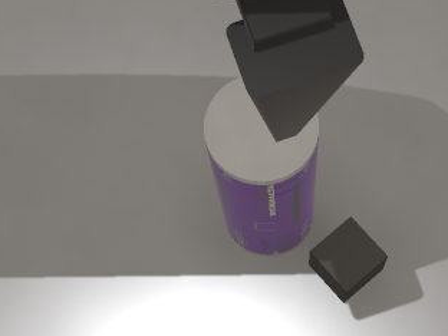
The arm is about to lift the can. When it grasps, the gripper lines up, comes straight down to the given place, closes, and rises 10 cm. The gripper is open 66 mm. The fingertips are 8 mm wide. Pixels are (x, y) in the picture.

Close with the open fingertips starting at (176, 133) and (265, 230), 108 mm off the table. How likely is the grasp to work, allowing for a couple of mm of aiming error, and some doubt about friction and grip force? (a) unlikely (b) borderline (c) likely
a
